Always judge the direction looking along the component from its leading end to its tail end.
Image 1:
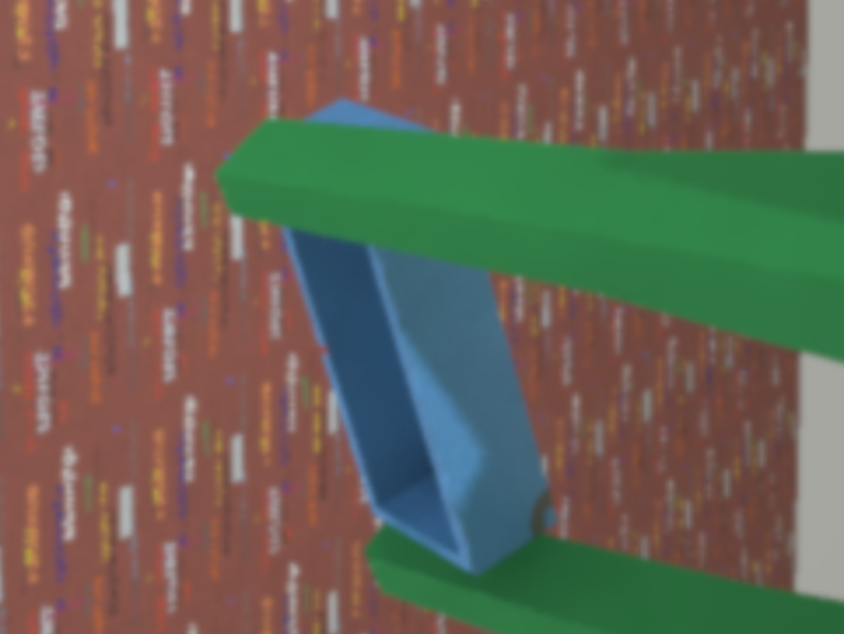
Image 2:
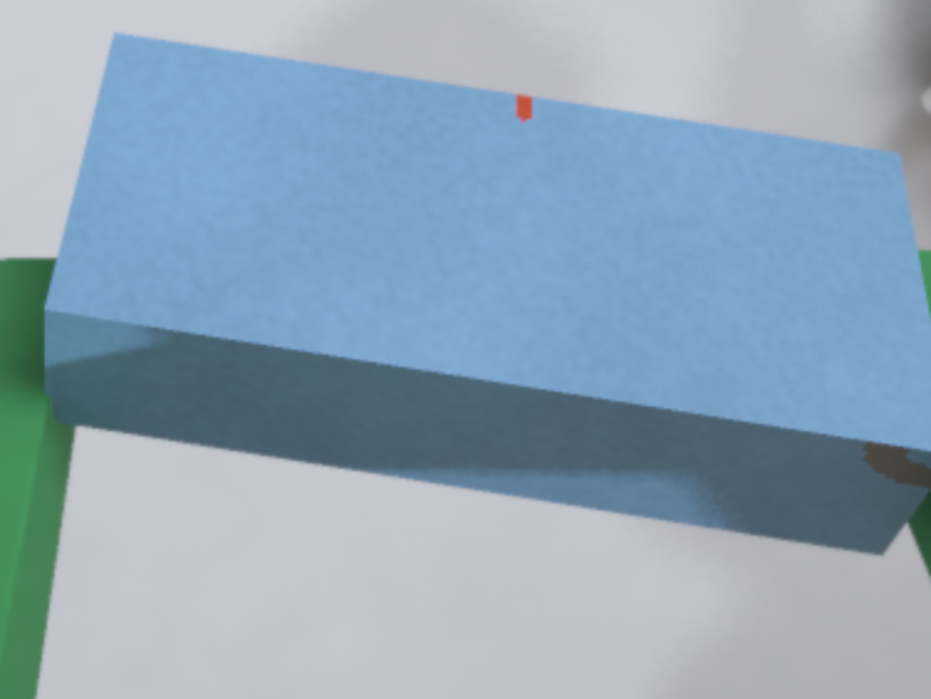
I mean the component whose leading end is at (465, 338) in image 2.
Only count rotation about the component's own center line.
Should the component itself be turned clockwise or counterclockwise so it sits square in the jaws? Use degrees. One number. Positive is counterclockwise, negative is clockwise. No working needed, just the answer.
-7
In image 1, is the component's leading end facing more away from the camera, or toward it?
Toward
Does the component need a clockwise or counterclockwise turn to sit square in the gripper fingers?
Clockwise
